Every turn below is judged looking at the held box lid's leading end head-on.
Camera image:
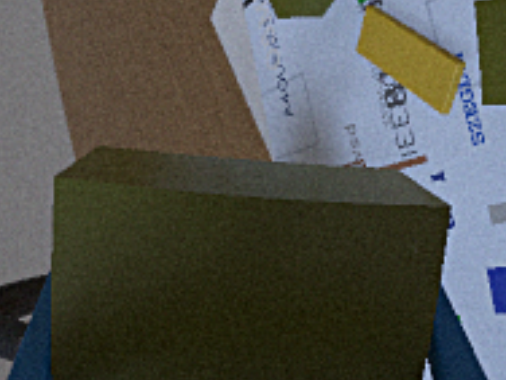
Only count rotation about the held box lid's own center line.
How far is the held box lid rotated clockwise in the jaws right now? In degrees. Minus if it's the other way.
-6.6

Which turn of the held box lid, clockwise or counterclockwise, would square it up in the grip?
Clockwise
